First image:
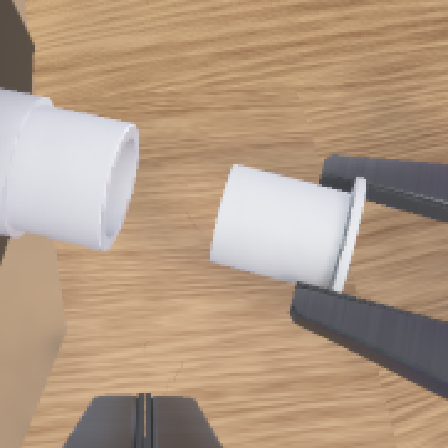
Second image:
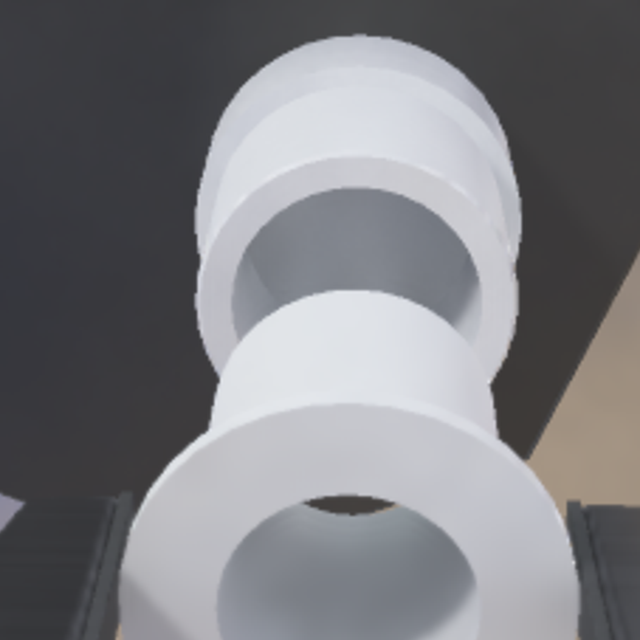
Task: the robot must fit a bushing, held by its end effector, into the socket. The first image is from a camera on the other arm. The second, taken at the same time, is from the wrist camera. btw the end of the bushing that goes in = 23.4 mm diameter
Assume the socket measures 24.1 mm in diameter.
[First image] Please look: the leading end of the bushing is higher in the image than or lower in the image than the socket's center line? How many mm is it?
0 mm

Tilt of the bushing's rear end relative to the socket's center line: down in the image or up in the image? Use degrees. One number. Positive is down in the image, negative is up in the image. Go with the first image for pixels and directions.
0.0

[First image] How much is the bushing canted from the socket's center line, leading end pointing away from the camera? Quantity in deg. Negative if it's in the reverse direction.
0.3

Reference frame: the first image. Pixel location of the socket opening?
[120, 188]

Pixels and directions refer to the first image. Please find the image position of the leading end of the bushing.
[223, 213]

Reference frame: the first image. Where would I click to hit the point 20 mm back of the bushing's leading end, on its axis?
[306, 234]

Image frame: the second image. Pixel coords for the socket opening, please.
[356, 306]

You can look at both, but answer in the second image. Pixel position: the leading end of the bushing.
[353, 420]

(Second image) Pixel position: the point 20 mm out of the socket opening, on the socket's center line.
[354, 395]

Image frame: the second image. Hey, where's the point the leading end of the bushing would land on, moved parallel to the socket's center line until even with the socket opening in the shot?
[356, 306]

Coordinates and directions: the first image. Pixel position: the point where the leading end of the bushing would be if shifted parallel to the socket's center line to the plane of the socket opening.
[120, 188]
